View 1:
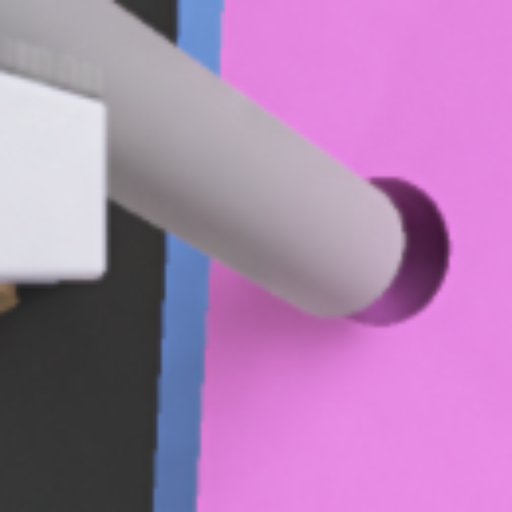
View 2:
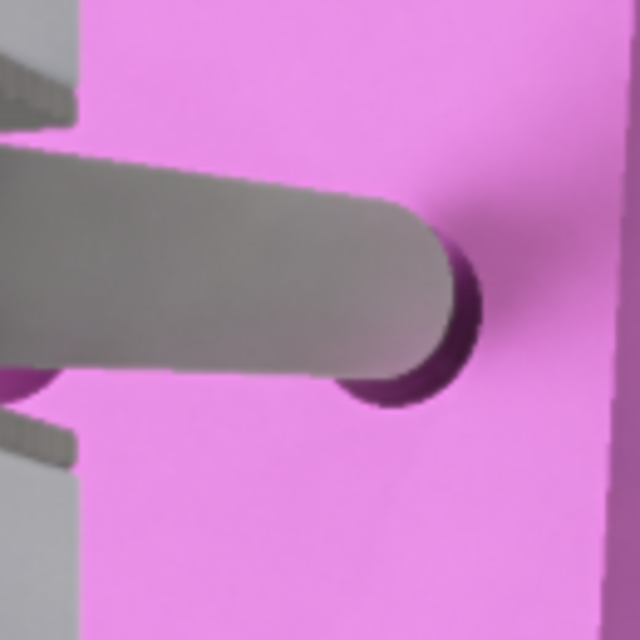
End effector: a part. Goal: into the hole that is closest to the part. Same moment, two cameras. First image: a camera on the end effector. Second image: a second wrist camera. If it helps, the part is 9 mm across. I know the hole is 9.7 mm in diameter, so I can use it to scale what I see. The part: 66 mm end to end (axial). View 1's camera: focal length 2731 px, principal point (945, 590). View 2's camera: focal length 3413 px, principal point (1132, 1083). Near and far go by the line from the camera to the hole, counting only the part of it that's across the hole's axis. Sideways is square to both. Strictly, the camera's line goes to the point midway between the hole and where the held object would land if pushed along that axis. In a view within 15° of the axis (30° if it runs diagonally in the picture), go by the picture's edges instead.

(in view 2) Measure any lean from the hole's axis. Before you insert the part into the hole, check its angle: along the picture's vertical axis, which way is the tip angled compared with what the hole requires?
Up
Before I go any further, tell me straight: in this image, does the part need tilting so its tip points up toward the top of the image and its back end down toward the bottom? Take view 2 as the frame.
No
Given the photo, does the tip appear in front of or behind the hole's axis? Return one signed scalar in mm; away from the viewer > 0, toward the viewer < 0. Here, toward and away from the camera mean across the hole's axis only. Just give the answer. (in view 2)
-0.5
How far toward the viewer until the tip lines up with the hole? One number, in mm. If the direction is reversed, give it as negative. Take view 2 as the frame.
-0.5
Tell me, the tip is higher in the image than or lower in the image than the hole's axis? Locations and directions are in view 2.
Higher
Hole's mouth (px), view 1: (381, 251)
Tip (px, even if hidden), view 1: (345, 253)
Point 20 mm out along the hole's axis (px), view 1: (222, 209)
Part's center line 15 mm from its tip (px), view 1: (226, 177)
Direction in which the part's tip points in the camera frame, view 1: [0.25, 0.18, 0.95]
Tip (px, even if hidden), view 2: (380, 289)
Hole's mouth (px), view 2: (396, 314)
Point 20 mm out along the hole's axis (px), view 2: (194, 220)
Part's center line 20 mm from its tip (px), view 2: (175, 271)
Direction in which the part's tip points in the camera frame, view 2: [0.25, -0.18, 0.95]
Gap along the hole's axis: 3.4 mm
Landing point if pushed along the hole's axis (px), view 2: (411, 304)
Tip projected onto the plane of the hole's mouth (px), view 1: (369, 259)
